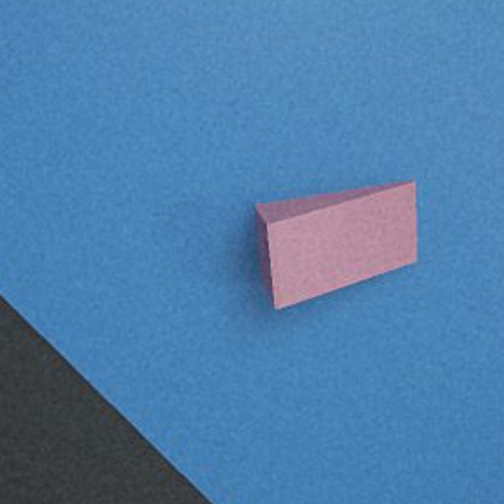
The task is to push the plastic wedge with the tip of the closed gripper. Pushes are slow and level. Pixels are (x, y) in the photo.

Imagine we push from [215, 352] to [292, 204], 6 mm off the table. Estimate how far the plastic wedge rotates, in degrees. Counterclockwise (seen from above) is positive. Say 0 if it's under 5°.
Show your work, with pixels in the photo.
In the photo, it goes mostly up.
The center of mass is at [320, 242].
The push's line passes left of the center of mass.
Pushing up, left of the center of mass, turns it clockwise.
Answer: -54
